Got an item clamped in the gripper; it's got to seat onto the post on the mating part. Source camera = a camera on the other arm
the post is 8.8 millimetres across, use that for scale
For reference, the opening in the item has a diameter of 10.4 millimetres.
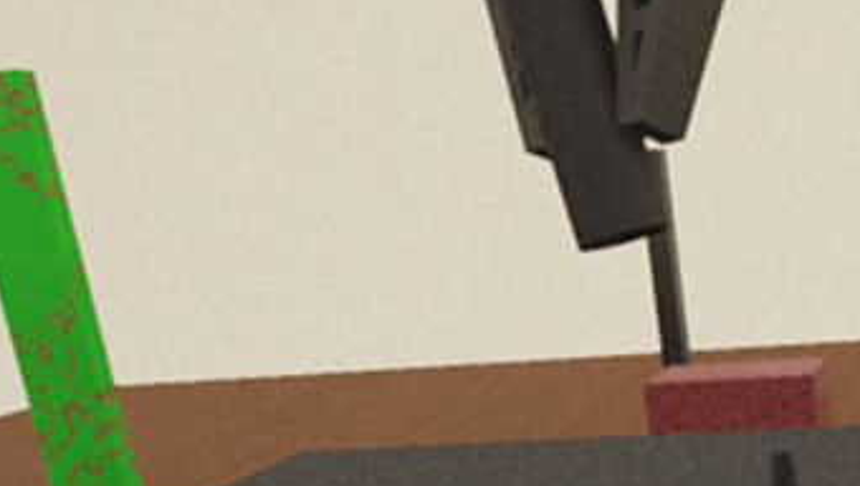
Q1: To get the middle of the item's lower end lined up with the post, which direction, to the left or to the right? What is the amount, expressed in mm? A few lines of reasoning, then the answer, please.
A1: Lower end at (625, 239), post at (781, 451)
Gap along the axis ≈ 29.2 mm
Pushed straight on, it lands at (652, 447)
Its miss has a component of 126.9 px to the left
Scale that way ≈ 7.28 px/mm
Offset = 126.9 / 7.28 = 17.4 mm
Answer: right, 17.4 mm

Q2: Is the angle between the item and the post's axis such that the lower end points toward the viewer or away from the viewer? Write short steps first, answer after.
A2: If it were straight, the item would be seen about 87° from end-on
It's seen about 96° from end-on
Its top leans 96 - 87 = 9° away from the viewer, so its lower end points toward the viewer
Answer: toward

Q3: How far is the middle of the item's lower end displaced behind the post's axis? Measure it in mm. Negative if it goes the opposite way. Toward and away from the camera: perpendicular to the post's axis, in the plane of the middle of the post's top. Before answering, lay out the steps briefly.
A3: Lower end at (625, 239), post at (781, 451)
Gap along the axis ≈ 29.2 mm
Pushed straight on, it lands at (652, 447)
Its miss has a component of 19.0 px away from the viewer
Scale that way ≈ 1.87 px/mm
Offset = 19.0 / 1.87 = 10.2 mm
Answer: 10.2

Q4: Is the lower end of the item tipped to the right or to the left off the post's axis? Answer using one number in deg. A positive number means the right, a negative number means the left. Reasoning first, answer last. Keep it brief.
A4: Lower end at (625, 239)
30 mm back along its center line: (557, 18)
If it were straight, that would be at (593, 3)
The difference has a component of 40.7 px to the left
At about 7.79 px/mm, that's 40.7 / 7.79 = 5.2 mm
Its top leans asin(5.2 / 30) = 10° that way, so its lower end points to the right
Answer: 10

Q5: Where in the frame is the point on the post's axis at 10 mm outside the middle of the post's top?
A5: (773, 378)

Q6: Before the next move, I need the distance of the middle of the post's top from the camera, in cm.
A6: 14.2 cm

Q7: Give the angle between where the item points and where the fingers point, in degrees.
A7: 20°

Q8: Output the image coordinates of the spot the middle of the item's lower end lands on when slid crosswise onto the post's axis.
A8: (758, 231)
